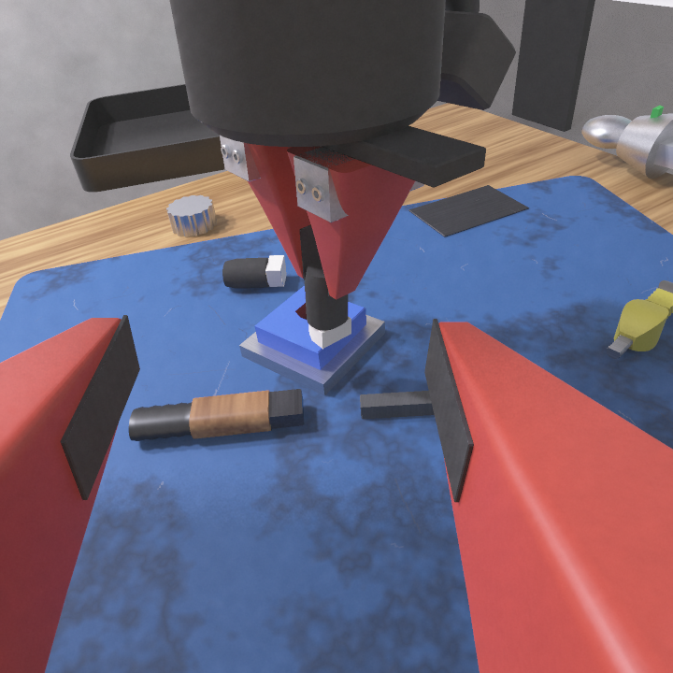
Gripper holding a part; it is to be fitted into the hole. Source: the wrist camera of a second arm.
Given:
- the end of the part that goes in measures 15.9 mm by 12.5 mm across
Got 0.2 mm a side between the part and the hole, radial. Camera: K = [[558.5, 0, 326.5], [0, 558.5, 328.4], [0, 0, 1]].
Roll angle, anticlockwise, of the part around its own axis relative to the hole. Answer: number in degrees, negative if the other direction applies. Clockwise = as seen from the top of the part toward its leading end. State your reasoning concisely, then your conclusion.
Across its leading end, its midline runs from (313, 342) to (342, 327)
Matched to the hole, that would run from (317, 344) to (338, 325)
So it's rolled about 15° clockwise
Answer: -15

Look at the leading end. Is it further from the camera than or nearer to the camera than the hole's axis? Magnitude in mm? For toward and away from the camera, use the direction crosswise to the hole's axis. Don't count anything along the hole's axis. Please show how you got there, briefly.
Leading end at (328, 334), hole at (312, 309)
Gap along the axis ≈ 8.5 mm
Pushed straight in, it lands at (329, 349)
Its miss has a component of 41.8 px nearer to the camera
Scale that way ≈ 1.35 px/mm
Offset = 41.8 / 1.35 = 31.0 mm
Answer: 31.0 mm nearer

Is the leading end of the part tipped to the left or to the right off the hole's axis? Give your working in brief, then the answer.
Leading end at (328, 334)
20 mm back along its center line: (326, 296)
If it were straight, that would be at (324, 297)
The difference has a component of 2.9 px to the right
At about 2.43 px/mm, that's 2.9 / 2.43 = 1.2 mm
Its top leans asin(1.2 / 20) = 3° that way, so its leading end points to the left
Answer: left

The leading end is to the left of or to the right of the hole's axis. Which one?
right

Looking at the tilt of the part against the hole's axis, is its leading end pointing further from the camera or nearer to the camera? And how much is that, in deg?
1 degree nearer
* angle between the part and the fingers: 2 degrees
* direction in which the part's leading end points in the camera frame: [0.03, 0.79, 0.61]
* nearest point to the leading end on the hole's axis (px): (310, 295)
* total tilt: 4 degrees
